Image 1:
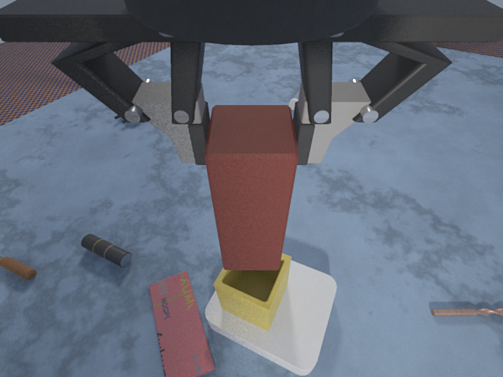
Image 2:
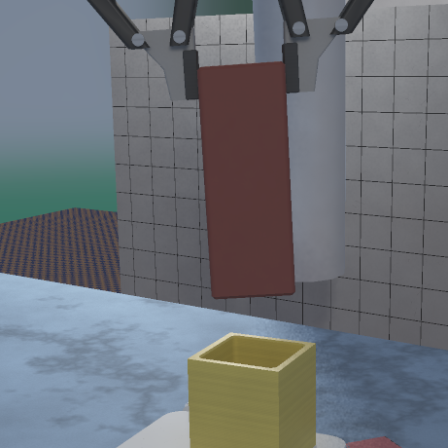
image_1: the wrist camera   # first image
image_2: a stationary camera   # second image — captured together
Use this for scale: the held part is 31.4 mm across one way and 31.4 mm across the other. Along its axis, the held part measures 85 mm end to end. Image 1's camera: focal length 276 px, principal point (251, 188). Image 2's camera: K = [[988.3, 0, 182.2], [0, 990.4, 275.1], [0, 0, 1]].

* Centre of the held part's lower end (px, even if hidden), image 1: (251, 246)
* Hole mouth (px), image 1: (253, 270)
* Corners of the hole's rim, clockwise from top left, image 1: (242, 242), (285, 259), (266, 302), (220, 281)
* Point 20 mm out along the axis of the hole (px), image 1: (252, 254)
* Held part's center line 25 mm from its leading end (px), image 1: (251, 221)
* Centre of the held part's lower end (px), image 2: (253, 288)
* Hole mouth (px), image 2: (252, 350)
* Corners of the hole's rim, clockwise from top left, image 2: (198, 357), (234, 335), (305, 344), (273, 367)
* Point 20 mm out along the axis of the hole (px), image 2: (252, 301)
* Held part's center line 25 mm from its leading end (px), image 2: (249, 224)
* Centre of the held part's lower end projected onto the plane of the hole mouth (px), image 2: (253, 352)
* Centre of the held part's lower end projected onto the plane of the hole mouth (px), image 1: (253, 266)
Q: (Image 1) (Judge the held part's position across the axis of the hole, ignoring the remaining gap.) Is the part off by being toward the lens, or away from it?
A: Away from the lens, 2.5 mm.
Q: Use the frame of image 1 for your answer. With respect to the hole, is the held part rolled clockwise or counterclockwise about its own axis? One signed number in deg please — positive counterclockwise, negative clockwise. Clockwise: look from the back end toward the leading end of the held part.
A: 25
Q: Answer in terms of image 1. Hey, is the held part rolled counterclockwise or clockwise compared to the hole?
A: Counterclockwise
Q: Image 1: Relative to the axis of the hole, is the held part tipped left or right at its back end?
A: Right
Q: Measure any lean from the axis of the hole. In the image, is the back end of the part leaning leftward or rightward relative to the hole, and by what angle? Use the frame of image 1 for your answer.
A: Rightward, 2°
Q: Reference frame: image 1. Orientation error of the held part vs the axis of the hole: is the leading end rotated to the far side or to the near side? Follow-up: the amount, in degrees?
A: Far side, 1°
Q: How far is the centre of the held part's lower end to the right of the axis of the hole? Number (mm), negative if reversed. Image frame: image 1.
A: -0.2
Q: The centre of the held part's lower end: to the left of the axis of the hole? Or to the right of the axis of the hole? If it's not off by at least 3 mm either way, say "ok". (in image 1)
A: ok
